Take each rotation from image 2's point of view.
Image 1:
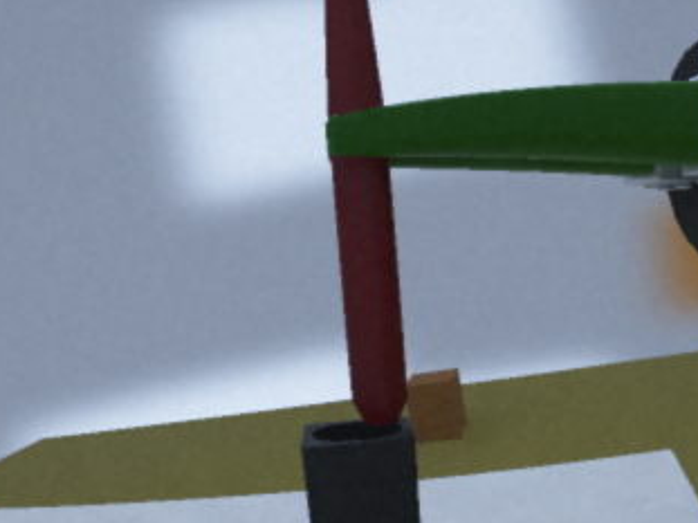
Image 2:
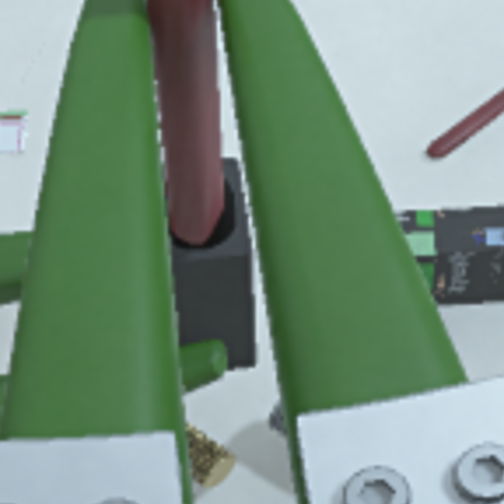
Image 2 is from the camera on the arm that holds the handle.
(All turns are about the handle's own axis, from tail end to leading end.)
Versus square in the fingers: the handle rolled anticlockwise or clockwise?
clockwise
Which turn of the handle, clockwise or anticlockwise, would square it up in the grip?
anticlockwise
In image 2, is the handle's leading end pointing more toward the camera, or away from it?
away
